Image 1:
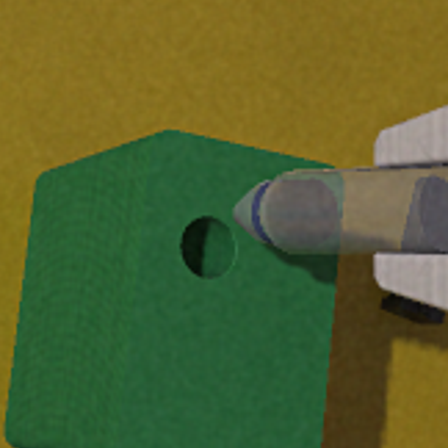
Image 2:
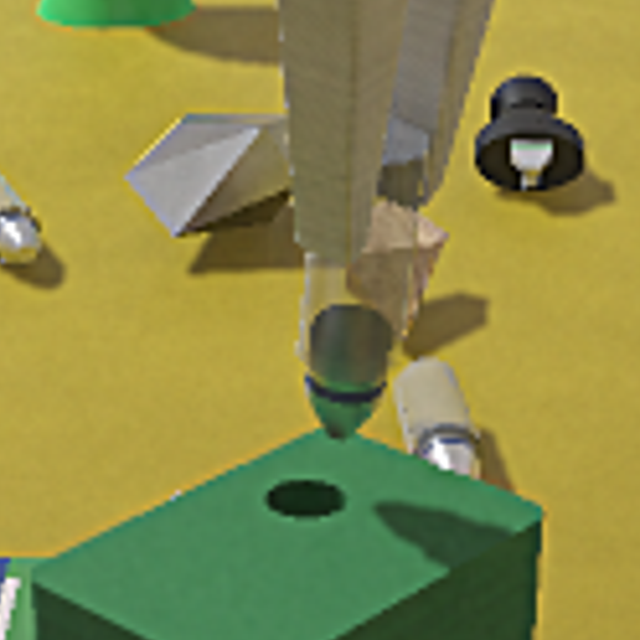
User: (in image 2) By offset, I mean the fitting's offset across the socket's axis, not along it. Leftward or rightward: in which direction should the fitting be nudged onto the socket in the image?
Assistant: Leftward
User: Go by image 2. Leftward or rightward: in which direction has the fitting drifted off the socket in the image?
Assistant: Rightward
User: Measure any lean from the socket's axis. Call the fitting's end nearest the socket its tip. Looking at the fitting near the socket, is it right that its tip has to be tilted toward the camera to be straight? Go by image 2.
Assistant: Yes
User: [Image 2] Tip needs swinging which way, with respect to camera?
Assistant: Toward the camera.
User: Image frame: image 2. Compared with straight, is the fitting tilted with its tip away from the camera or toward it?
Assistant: It's tilted with its tip away from the camera.
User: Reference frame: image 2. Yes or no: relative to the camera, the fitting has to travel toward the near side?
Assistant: Yes
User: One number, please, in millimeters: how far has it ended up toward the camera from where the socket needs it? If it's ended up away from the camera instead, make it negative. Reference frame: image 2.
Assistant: -2.5 mm
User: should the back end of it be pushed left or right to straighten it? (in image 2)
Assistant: left
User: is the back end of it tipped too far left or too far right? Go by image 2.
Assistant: right
